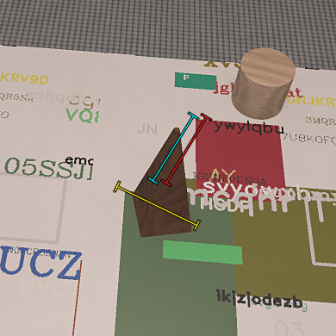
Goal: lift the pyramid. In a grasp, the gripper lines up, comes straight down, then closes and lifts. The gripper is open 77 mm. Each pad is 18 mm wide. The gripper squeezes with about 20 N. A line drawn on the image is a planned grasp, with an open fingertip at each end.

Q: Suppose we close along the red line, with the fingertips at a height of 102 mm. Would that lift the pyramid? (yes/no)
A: no
